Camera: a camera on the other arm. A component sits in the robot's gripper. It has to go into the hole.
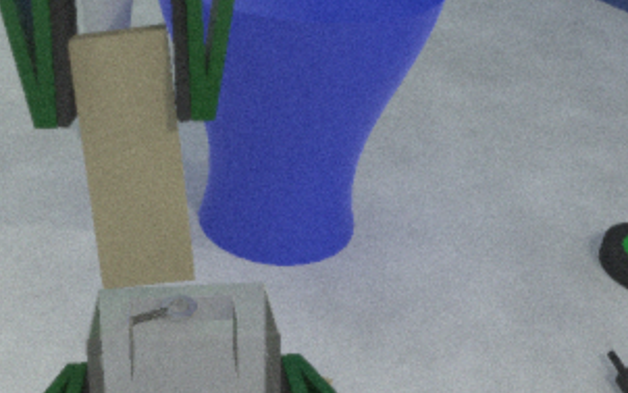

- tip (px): (149, 274)
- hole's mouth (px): (182, 308)
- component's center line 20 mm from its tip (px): (132, 140)
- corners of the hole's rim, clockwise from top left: (131, 298), (232, 294), (237, 318), (128, 323)
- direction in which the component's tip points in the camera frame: [0.13, 0.96, 0.23]
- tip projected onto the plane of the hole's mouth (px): (150, 299)
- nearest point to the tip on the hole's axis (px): (181, 282)

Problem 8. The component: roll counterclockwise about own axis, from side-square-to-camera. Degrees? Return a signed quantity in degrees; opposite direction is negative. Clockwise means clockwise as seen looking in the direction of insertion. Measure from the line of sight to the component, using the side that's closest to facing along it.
-4

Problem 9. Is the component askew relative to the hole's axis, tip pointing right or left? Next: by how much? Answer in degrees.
4° right

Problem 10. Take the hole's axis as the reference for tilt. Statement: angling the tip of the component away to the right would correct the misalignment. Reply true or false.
false

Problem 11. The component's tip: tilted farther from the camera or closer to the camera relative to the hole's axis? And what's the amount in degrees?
3° farther

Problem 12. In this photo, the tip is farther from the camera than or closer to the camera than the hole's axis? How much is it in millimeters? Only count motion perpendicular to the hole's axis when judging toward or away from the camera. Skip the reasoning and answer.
4 mm farther

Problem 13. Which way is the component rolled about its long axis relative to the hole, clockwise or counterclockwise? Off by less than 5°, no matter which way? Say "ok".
ok
